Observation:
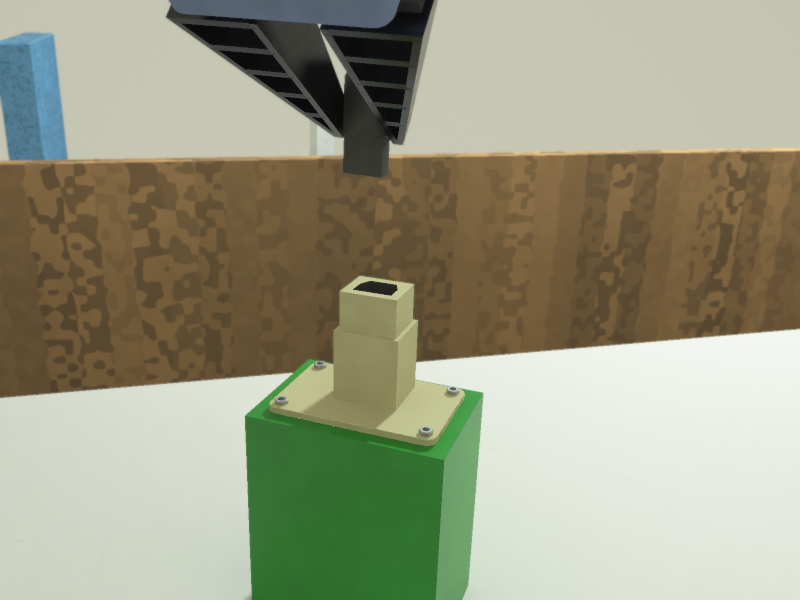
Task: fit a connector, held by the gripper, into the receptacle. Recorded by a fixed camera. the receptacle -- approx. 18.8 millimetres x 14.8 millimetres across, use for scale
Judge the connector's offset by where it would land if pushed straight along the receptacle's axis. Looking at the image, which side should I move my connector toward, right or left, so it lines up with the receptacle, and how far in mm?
Right, 5.6 mm
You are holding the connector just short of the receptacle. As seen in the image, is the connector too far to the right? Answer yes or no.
No
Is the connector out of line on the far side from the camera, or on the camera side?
On the far side from the camera, 10.7 mm.
